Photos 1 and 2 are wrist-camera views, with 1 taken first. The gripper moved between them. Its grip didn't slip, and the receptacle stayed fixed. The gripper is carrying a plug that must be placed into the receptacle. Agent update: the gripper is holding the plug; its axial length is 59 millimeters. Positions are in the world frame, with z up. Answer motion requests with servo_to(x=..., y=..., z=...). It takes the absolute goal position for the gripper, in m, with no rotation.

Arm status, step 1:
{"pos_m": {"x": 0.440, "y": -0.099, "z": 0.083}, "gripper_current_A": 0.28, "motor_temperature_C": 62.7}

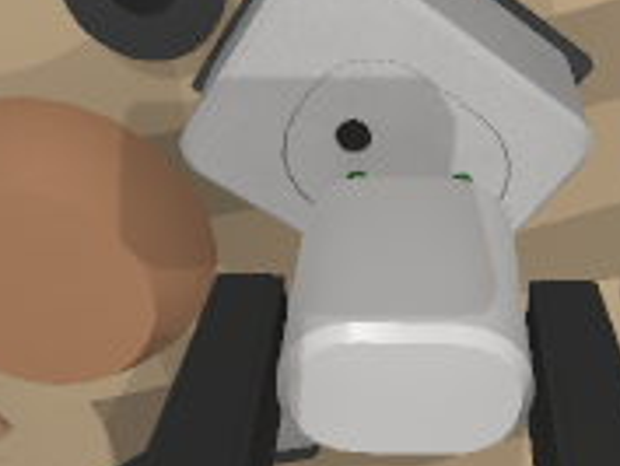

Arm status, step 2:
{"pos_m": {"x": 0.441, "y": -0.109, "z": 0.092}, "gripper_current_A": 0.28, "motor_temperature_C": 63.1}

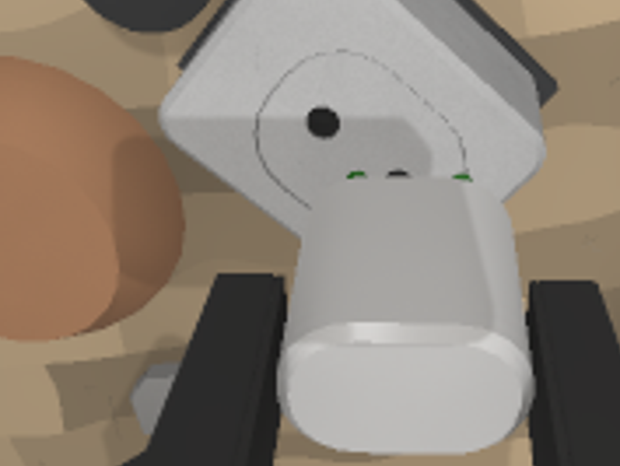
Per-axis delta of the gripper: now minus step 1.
{"x": 0.001, "y": -0.010, "z": 0.009}
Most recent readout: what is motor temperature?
63.1 C
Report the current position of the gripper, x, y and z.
{"x": 0.441, "y": -0.109, "z": 0.092}
